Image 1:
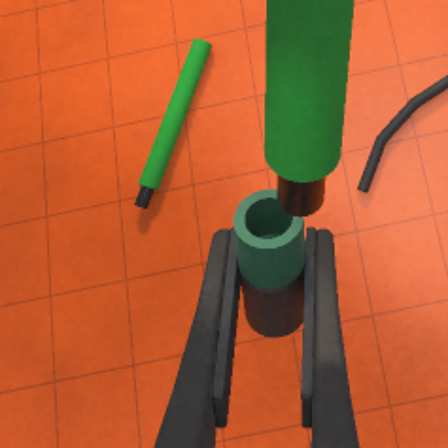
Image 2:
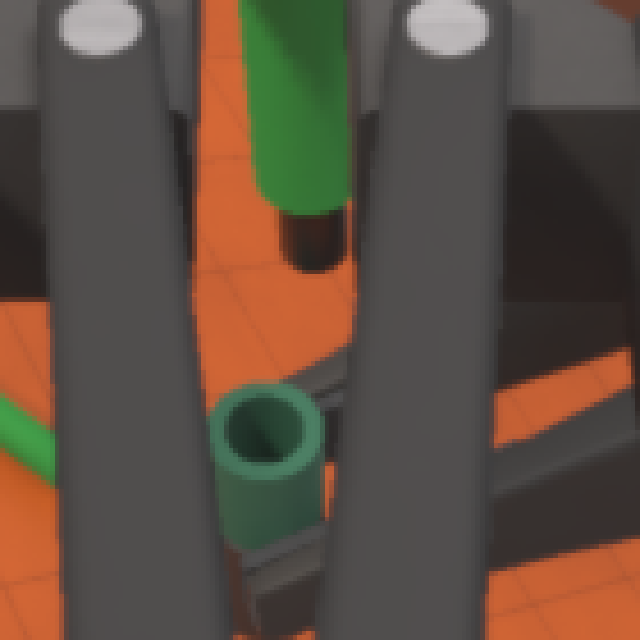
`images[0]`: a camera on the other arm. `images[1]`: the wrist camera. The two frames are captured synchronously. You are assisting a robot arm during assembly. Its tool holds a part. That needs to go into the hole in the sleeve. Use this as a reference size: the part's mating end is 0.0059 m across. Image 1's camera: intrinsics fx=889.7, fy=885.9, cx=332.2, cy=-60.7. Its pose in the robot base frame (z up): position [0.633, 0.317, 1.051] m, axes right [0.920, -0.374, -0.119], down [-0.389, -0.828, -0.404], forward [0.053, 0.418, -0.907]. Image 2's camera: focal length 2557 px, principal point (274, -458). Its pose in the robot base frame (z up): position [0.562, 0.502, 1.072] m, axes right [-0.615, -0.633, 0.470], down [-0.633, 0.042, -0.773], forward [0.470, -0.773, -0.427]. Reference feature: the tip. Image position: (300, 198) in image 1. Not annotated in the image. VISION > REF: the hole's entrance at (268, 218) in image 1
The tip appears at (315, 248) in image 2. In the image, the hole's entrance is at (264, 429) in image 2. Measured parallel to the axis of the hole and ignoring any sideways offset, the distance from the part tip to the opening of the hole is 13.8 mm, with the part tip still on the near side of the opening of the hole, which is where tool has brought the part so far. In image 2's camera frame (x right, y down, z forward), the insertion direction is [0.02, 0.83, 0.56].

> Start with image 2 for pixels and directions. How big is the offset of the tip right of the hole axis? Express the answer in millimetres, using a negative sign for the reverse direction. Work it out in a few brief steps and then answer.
Tip at (315, 248), hole at (264, 429)
Gap along the axis ≈ 13.8 mm
Pushed straight in, it lands at (316, 356)
Its miss has a component of 53.7 px right
Scale that way ≈ 11.8 px/mm
Offset = 53.7 / 11.8 = 4.6 mm
Final answer: +4.6

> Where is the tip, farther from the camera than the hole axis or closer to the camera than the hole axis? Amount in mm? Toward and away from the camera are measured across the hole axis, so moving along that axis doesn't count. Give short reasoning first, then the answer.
Image 2: tip at (315, 248), hole at (264, 429)
Image 1: tip at (300, 198), hole at (268, 218)
Let g be the gap along the axis, d the offset away from image 2's camera, and s the offset to the right in image 2
s ≈ 4.5 mm
In image 2 it looks 14.0 mm out along the axis: 0.6 g + 0.8 d - 0.01 s = 14.0
In image 1 it looks 1.9 mm out along the axis: 0.58 g - 0.4 d - 0.71 s = 1.9
Solving: g = 13.8 mm, d = 7.2 mm
Final answer: 7.2 mm farther

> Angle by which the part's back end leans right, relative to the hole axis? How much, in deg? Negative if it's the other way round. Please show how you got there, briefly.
Tip at (315, 248)
20 mm back along its center line: (301, 69)
If it were straight, that would be at (313, 77)
The difference has a component of 11.3 px left
At about 12.71 px/mm, that's 11.3 / 12.71 = 0.9 mm
Its back end leans asin(0.9 / 20) = 3° that way, so its tip points right
Final answer: -3

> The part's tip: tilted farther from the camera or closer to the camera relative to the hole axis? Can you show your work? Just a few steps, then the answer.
If it were straight, the part would be seen about 40° from end-on
It's seen about 43° from end-on
Its back end leans 43 - 40 = 3° farther from the camera, so its tip points closer to the camera
Final answer: Closer

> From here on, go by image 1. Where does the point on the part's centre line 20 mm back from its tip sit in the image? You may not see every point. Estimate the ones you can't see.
(306, 83)

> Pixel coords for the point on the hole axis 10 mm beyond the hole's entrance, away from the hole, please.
(264, 172)

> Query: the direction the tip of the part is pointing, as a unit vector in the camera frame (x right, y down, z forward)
[-0.05, 0.81, 0.58]

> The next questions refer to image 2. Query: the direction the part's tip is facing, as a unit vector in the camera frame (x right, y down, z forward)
[0.06, 0.85, 0.52]

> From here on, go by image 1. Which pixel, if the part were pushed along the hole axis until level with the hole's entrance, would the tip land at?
(303, 262)
